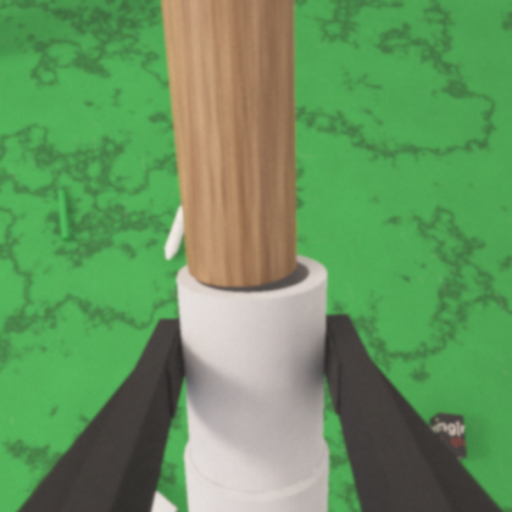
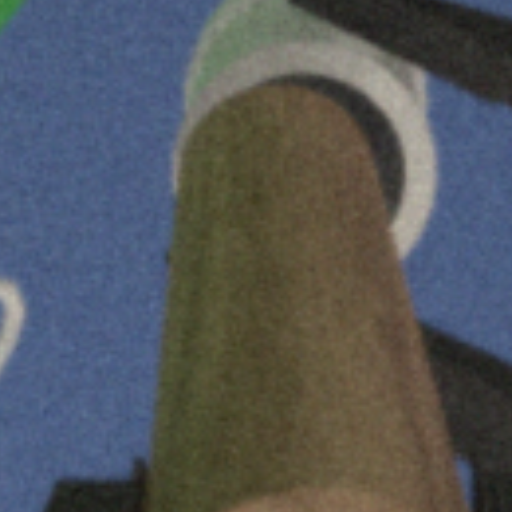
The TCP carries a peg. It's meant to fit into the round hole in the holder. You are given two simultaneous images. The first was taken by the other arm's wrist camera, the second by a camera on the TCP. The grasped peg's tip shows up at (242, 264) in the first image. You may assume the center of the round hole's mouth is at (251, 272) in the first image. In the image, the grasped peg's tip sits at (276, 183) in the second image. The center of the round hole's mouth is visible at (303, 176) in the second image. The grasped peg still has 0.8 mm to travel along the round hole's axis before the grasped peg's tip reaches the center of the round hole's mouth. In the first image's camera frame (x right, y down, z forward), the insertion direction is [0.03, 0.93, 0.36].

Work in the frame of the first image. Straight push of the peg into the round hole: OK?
Not yet. Tilt the peg's rear end 3.2 deg to the far side, pivoting on its tip. Move the peg 1.9 mm right and 2.6 mm to the near side. Then guide it straight in.
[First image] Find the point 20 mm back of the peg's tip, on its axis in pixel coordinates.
(236, 168)
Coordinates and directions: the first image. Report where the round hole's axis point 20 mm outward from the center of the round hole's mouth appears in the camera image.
(249, 173)
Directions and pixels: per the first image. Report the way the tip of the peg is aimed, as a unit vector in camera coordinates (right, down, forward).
[0.05, 0.91, 0.41]
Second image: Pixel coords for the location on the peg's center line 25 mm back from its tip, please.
(282, 250)
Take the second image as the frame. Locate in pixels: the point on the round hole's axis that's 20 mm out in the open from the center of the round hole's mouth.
(302, 220)
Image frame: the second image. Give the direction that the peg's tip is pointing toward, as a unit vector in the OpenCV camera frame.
[-0.03, -0.42, 0.91]
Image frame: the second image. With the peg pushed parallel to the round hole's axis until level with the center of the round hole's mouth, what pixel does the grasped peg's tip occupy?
(276, 181)
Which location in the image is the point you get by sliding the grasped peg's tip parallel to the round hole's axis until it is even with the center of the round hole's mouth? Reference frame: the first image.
(242, 268)
